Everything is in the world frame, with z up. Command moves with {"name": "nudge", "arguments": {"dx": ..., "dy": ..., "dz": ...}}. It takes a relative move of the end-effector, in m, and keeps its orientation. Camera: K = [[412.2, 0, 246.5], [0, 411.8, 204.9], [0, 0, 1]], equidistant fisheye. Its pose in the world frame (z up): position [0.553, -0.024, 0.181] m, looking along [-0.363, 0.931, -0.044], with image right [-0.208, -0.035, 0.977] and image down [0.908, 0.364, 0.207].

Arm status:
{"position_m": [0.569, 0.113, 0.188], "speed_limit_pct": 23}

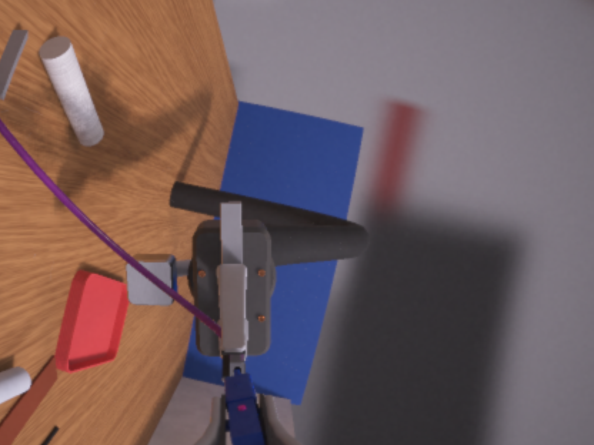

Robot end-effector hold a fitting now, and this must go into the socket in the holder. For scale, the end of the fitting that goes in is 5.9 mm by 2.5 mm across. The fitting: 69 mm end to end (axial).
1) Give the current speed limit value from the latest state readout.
23%
